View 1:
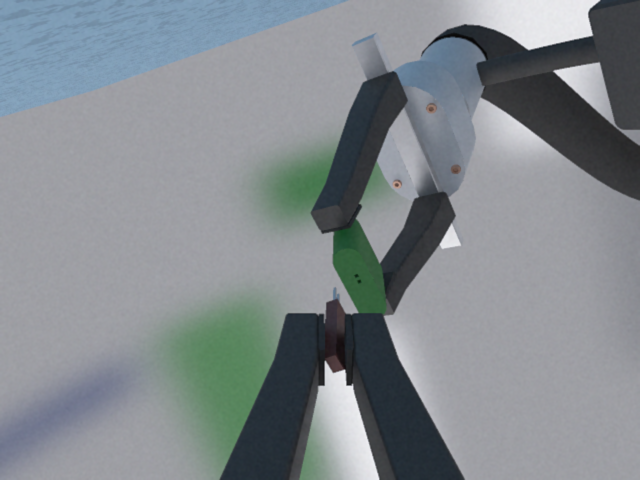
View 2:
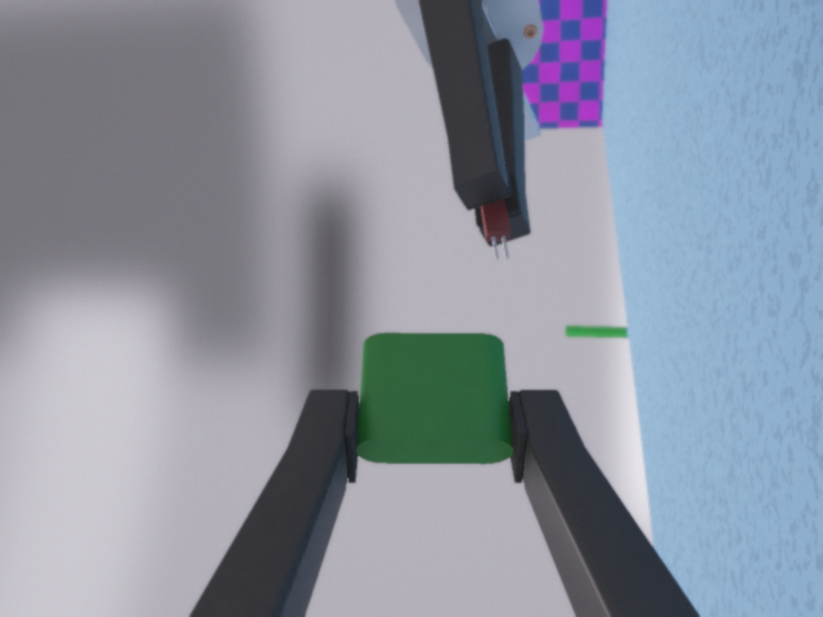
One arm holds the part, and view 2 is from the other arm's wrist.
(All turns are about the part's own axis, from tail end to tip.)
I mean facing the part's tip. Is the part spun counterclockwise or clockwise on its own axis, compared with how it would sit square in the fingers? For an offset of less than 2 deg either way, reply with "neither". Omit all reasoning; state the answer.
clockwise

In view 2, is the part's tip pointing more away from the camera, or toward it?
toward

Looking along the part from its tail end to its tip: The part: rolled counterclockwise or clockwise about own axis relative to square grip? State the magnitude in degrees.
25 deg counterclockwise
